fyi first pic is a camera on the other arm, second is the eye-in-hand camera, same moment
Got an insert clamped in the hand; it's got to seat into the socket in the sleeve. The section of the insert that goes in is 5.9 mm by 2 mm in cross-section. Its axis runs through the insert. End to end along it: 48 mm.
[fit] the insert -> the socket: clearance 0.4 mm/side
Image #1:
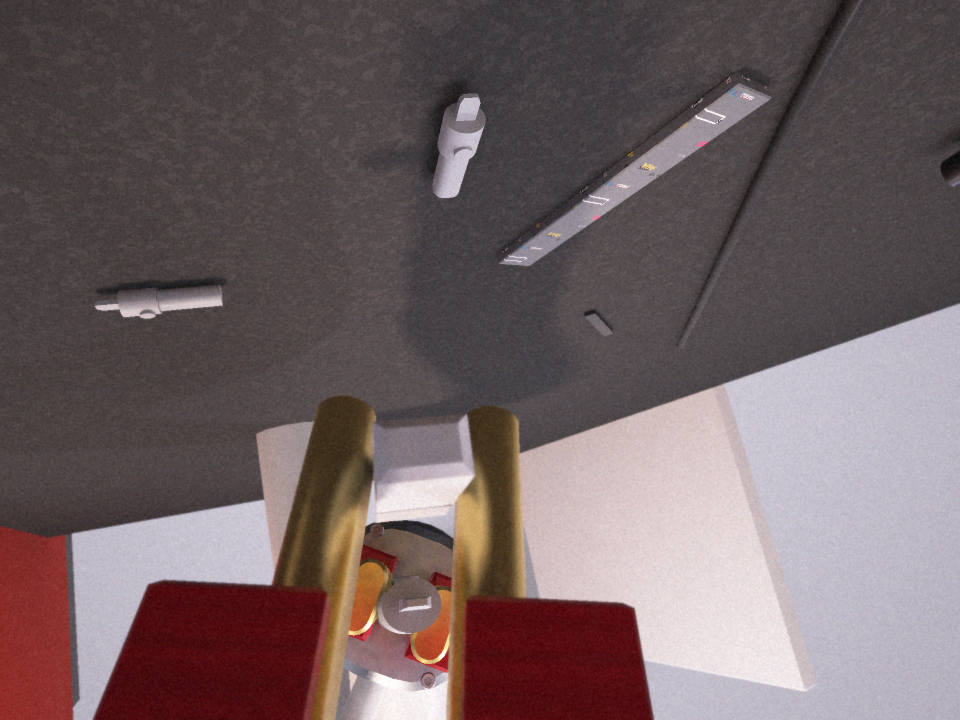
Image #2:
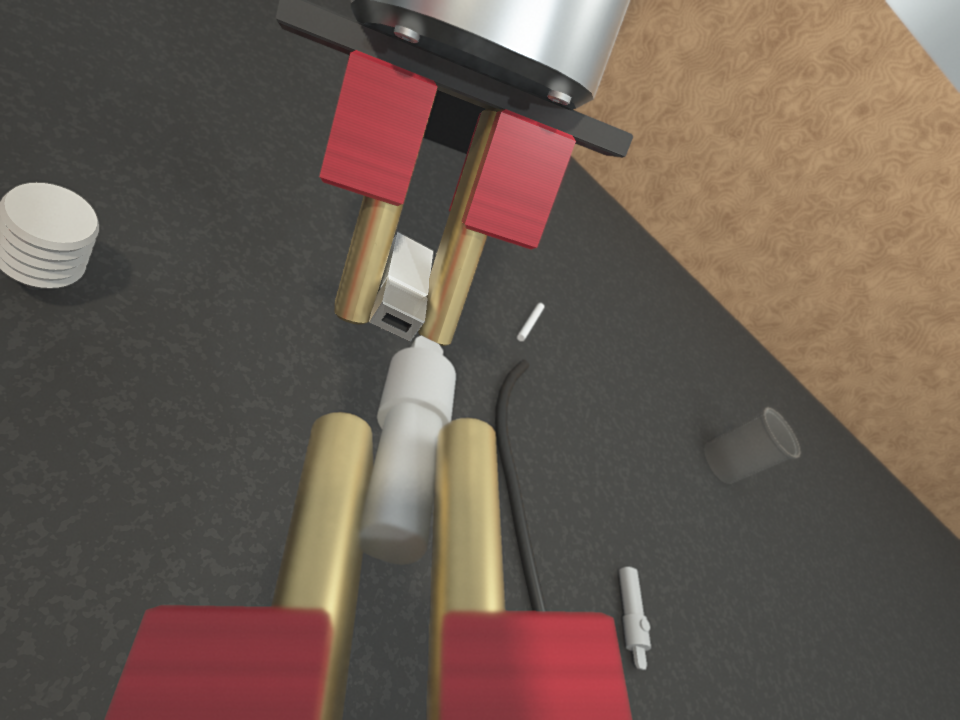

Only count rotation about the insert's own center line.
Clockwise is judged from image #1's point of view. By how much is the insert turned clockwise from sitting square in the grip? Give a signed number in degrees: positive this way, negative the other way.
-24.7
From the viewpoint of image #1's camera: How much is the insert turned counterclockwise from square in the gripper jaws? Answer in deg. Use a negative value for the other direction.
24.7
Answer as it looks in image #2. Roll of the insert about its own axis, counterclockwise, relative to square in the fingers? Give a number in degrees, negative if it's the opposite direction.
-24.7
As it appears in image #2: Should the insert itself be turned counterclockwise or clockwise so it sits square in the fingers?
Counterclockwise
